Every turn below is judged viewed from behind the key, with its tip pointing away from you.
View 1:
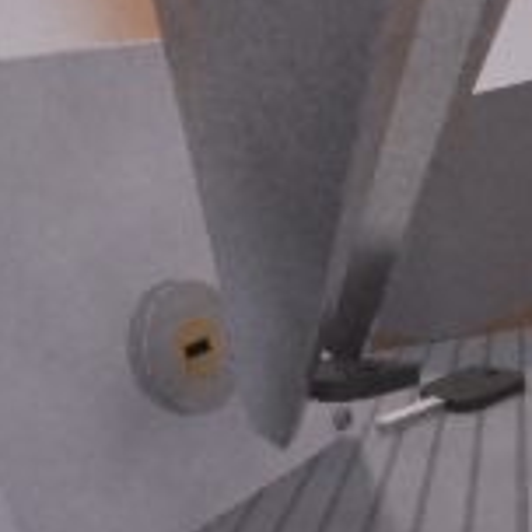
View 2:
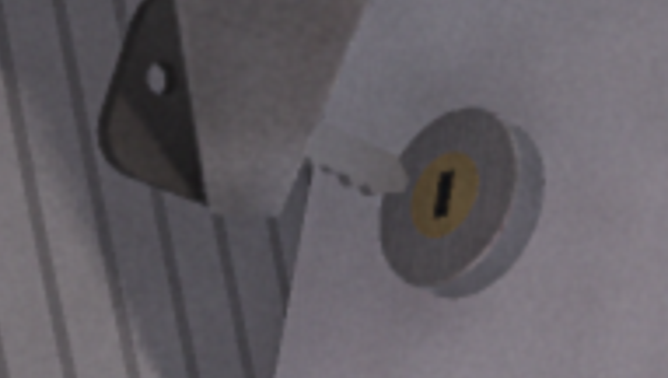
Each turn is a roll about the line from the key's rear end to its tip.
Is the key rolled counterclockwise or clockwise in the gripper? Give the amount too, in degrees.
31° clockwise
